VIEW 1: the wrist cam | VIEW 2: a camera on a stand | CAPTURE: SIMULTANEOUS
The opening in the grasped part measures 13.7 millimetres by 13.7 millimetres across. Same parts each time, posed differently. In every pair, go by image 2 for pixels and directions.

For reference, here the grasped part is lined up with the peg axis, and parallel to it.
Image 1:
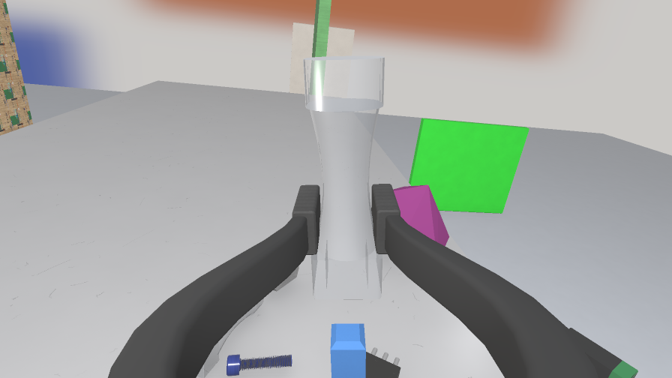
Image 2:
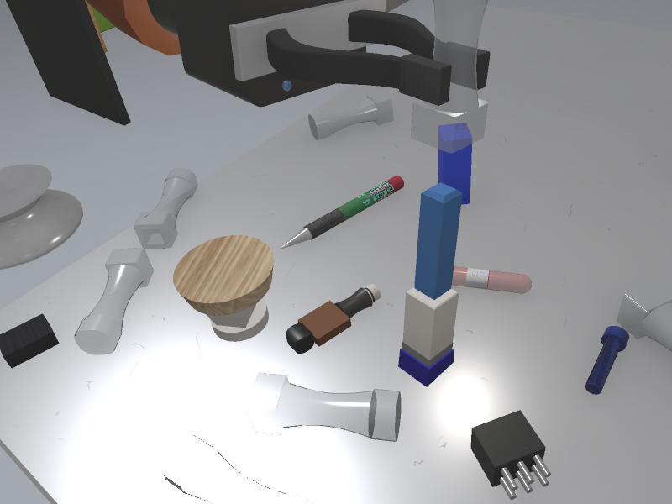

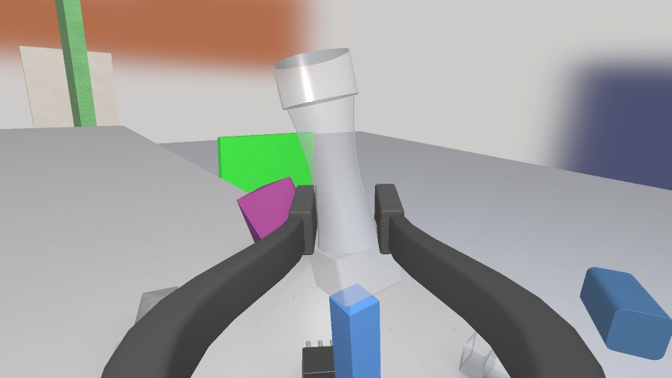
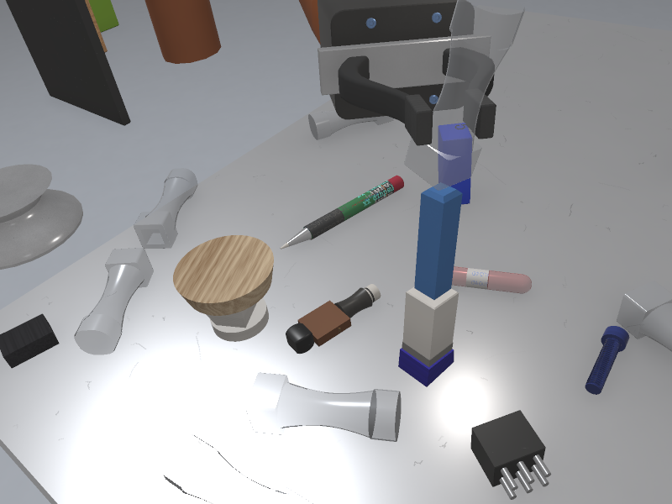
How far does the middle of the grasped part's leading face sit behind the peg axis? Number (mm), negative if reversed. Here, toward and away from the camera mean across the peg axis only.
3.0

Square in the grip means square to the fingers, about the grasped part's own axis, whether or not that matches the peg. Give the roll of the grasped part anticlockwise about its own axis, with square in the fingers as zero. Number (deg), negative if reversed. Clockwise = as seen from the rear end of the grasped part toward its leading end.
30

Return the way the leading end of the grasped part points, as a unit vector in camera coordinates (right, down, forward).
[-0.16, 0.73, 0.67]

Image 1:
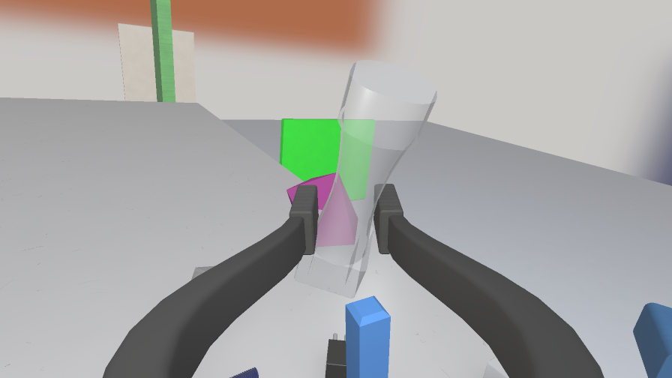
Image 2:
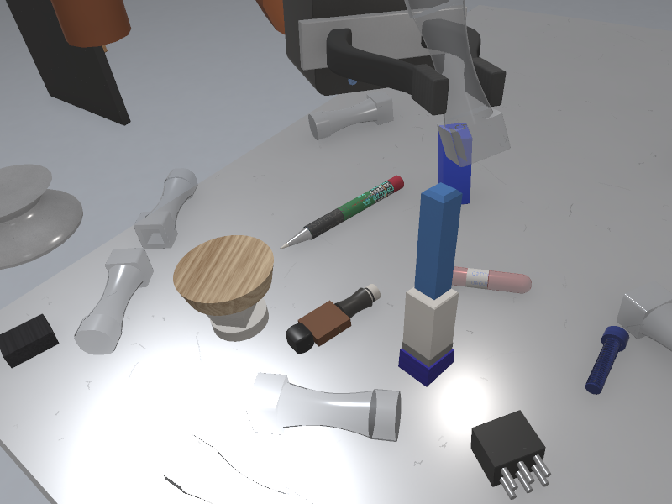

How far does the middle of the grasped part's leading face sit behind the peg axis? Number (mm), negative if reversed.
4.9

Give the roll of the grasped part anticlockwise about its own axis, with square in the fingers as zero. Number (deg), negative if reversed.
-11

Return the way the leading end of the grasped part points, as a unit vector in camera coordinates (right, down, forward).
[0.34, 0.86, 0.39]

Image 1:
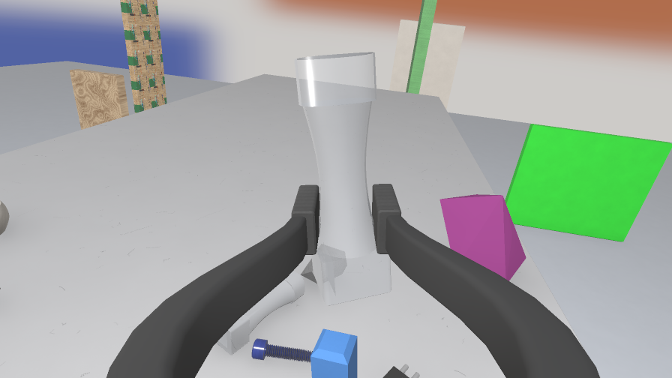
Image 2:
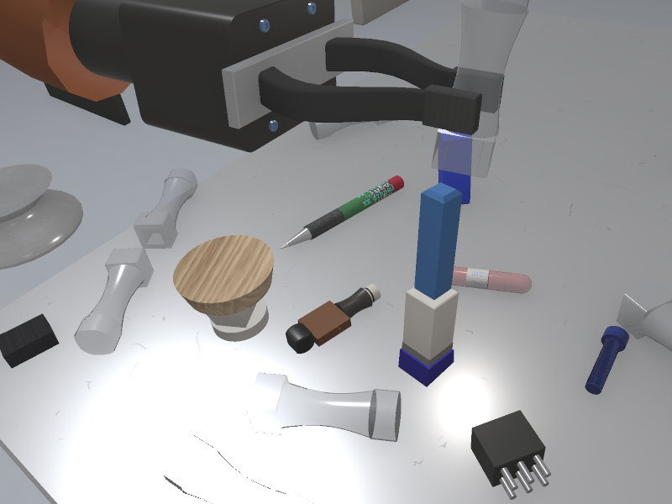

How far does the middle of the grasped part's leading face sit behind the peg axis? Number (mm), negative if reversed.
-8.5

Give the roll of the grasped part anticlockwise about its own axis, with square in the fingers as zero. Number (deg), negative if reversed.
16

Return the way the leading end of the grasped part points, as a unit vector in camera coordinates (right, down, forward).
[-0.09, 0.82, 0.57]
